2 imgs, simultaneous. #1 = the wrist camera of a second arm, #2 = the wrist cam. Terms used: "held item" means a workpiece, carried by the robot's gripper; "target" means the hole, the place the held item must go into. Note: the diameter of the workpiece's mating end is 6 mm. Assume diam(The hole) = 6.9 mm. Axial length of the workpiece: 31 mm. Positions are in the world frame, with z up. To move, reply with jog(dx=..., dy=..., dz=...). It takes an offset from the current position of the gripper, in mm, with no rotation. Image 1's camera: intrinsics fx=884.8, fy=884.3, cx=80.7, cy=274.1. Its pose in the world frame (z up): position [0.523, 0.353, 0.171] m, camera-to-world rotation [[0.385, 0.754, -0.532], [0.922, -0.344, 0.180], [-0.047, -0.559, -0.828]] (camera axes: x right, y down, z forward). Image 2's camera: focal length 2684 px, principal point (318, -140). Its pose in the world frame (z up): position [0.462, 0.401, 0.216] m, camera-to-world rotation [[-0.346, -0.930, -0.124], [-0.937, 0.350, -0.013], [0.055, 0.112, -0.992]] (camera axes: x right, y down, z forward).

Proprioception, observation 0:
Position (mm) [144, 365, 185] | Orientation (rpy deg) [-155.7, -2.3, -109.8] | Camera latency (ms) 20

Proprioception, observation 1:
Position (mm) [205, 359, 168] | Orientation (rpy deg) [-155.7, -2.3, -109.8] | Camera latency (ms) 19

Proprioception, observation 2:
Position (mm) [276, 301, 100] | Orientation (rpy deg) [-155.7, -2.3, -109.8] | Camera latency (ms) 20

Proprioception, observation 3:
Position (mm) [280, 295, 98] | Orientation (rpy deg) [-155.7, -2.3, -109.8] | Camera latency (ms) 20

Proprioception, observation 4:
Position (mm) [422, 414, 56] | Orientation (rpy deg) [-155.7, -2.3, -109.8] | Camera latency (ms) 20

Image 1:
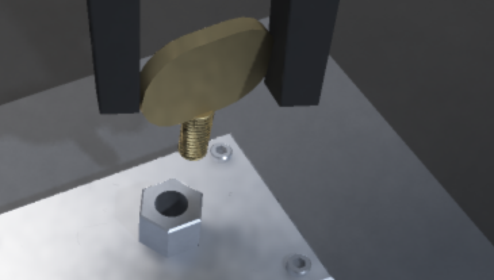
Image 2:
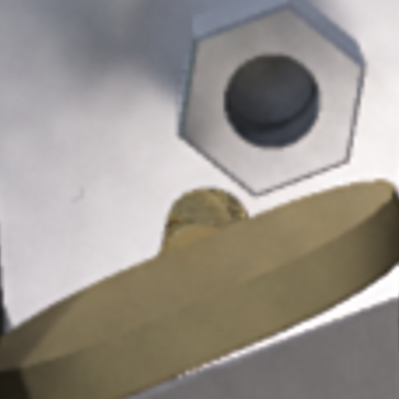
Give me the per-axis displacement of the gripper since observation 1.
[217, 55, -112]
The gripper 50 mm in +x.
jog(dx=50, dy=0, dz=0)
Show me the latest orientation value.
[-155.7, -2.3, -109.8]
